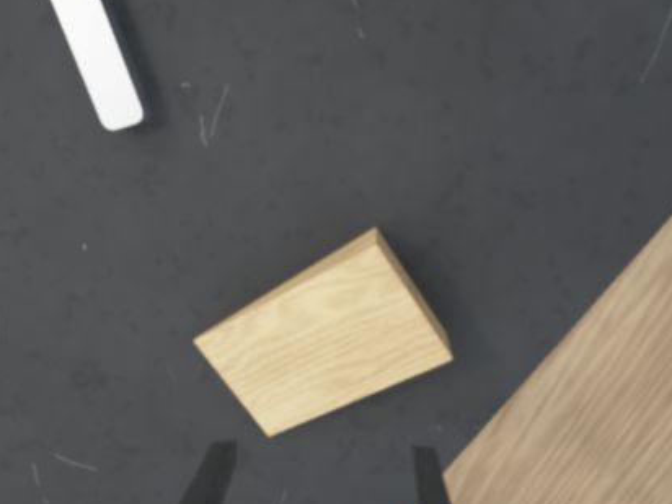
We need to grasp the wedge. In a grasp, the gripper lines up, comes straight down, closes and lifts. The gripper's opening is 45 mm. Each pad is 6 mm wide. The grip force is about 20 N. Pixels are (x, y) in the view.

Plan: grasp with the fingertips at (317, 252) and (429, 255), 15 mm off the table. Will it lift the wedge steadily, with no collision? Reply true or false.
false
